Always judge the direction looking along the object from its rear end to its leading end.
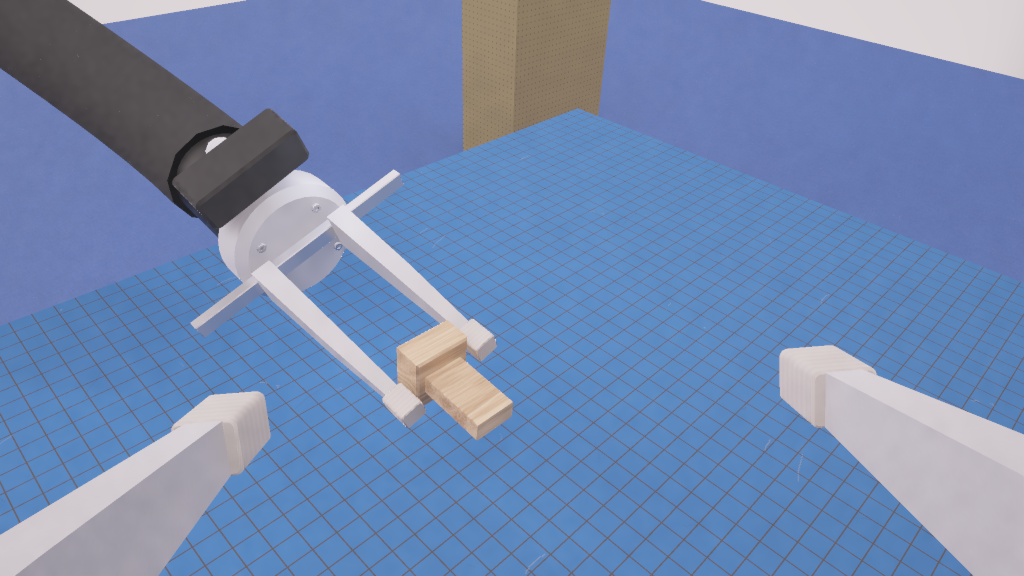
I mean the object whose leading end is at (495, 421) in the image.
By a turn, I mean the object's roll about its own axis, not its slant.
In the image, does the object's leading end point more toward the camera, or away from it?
toward

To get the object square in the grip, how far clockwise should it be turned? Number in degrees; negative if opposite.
+20
